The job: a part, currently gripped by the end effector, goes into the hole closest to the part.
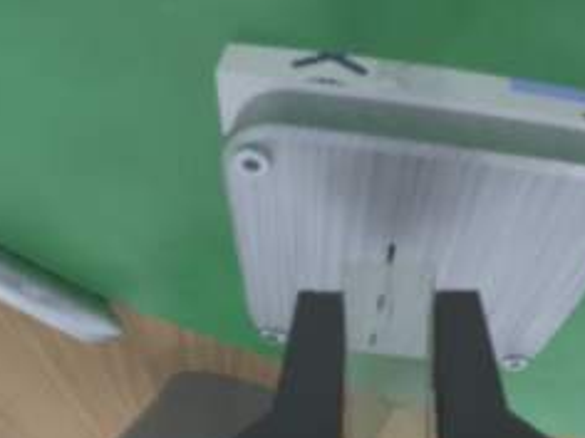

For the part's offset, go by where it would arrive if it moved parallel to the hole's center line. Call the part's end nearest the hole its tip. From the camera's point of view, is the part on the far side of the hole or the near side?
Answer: The near side

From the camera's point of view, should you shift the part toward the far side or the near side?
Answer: The far side

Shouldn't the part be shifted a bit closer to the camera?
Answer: No

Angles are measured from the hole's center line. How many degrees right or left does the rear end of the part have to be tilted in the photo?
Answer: 5° left.

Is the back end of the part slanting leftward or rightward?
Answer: It slants rightward.

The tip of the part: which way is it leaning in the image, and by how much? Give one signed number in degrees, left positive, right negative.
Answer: 5°

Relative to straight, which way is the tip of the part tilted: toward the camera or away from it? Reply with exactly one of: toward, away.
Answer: away
